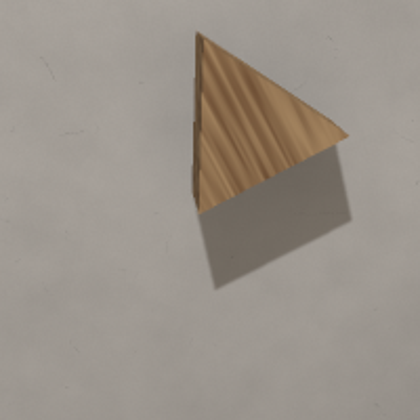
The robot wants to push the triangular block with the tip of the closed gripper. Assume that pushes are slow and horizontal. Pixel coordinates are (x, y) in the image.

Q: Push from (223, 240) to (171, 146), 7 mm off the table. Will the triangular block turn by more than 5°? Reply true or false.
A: true
